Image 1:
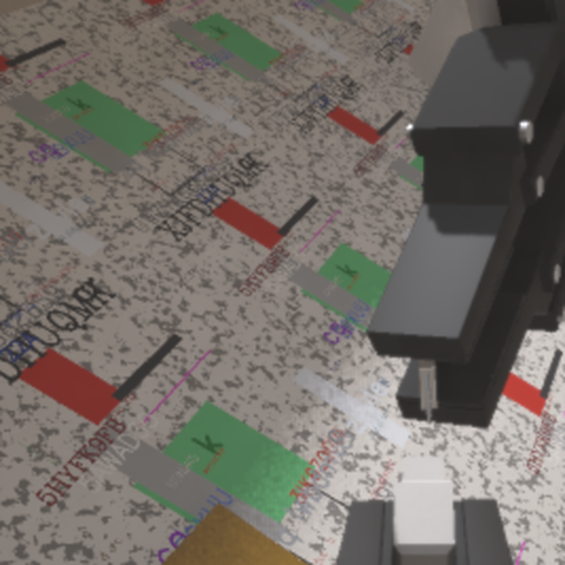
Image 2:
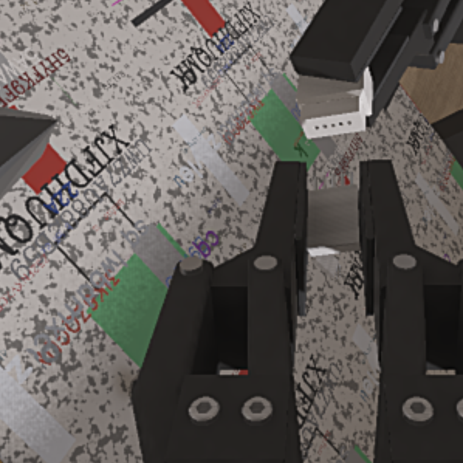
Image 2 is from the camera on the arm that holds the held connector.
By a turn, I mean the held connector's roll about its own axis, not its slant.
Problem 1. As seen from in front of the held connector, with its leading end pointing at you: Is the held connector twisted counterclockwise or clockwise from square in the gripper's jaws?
Clockwise

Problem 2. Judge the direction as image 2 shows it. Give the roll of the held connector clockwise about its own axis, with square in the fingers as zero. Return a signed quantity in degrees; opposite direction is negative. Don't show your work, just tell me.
-12

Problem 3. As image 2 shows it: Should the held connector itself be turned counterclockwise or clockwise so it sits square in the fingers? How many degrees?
12 degrees clockwise
